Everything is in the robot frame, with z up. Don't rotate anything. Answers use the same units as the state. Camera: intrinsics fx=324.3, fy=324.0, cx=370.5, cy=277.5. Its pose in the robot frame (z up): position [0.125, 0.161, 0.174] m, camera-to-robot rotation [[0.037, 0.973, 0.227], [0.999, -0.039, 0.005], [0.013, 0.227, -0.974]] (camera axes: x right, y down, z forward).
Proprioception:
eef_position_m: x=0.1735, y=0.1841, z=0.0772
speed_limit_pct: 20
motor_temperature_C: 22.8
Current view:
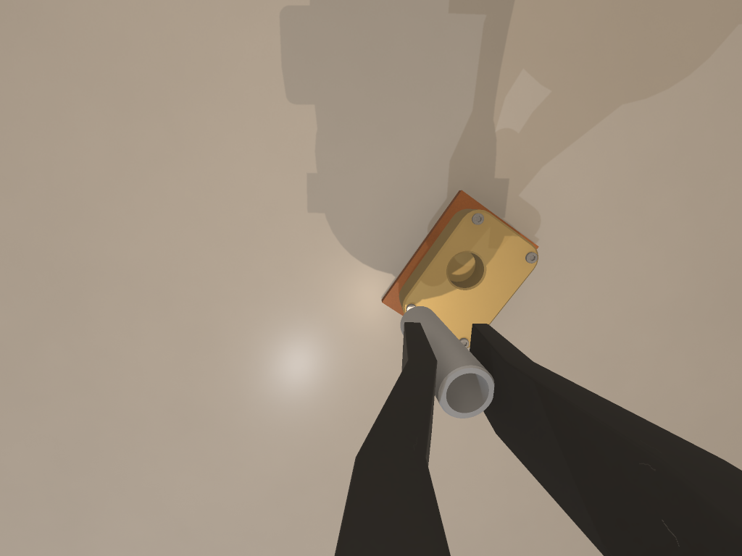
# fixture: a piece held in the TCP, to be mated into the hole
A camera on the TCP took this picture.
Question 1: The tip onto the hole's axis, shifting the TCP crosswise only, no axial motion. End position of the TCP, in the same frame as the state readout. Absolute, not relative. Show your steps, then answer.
Now at x=0.1735, y=0.1841, z=0.0772
Move by x=-0.0159, y=0.0267, z=0.0000
x: 0.1735 - 0.0159 = 0.1576
y: 0.1841 + 0.0267 = 0.2108
z: 0.0772 + 0.0000 = 0.0772
So: x=0.1576, y=0.2108, z=0.0772

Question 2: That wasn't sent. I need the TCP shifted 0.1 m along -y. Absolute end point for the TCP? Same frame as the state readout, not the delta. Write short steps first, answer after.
Now at x=0.1735, y=0.1841, z=0.0772
Move by x=0.0000, y=-0.1000, z=0.0000
x: 0.1735 + 0.0000 = 0.1735
y: 0.1841 - 0.1000 = 0.0841
z: 0.0772 + 0.0000 = 0.0772
So: x=0.1735, y=0.0841, z=0.0772
